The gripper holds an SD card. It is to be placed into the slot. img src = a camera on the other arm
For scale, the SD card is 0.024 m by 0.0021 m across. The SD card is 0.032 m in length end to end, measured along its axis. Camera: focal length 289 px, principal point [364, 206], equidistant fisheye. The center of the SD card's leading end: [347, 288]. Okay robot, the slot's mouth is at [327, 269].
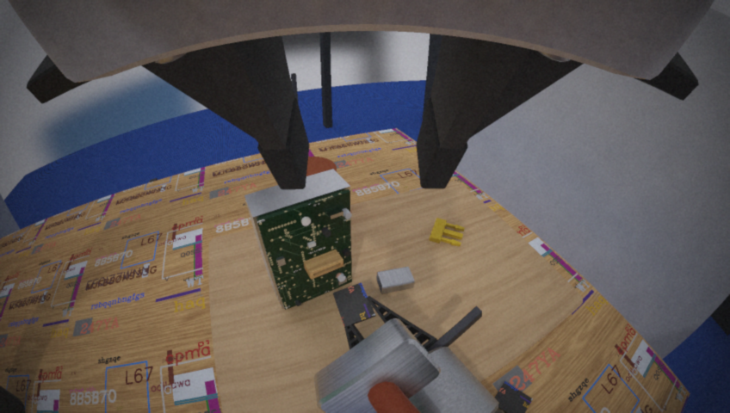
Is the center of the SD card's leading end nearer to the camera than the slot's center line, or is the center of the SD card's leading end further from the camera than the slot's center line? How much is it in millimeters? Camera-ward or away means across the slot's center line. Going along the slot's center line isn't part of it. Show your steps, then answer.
Leading end at [347, 288], slot at [327, 269]
Gap along the axis ≈ 25.3 mm
Pushed straight in, it lands at [332, 267]
Its miss has a component of 1.1 px further from the camera
Scale that way ≈ 0.73 px/mm
Offset = 1.1 / 0.73 = 1.5 mm
Answer: 1.5 mm further
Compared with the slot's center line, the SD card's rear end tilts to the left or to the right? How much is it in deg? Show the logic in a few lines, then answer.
Leading end at [347, 288]
30 mm back along its center line: [359, 319]
If it were straight, that would be at [367, 316]
The difference has a component of 8.1 px to the left
At about 1.37 px/mm, that's 8.1 / 1.37 = 5.9 mm
Its rear end leans asin(5.9 / 30) = 11° that way, so its leading end points to the right
Answer: 11° left
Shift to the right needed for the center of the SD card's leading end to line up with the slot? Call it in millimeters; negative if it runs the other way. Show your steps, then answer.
Leading end at [347, 288], slot at [327, 269]
Gap along the axis ≈ 25.3 mm
Pushed straight in, it lands at [332, 267]
Its miss has a component of 5.8 px to the right
Scale that way ≈ 1.19 px/mm
Offset = 5.8 / 1.19 = 4.9 mm
Answer: -4.9
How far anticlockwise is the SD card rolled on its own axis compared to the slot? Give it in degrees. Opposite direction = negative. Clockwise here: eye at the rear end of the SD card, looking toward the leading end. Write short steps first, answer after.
Across its leading end, its midline runs from [332, 293] to [361, 282]
Matched to the slot, that would run from [332, 291] to [361, 284]
So it's rolled about 10° anticlockwise
Answer: 10
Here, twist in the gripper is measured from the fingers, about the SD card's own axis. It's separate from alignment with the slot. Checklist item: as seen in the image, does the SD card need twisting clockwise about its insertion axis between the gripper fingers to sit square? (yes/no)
No
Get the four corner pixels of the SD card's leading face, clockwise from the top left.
[332, 292], [361, 282], [361, 283], [333, 294]
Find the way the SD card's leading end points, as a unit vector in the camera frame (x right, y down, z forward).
[-0.33, -0.58, 0.75]
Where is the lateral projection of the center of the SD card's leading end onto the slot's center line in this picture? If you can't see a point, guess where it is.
[341, 290]
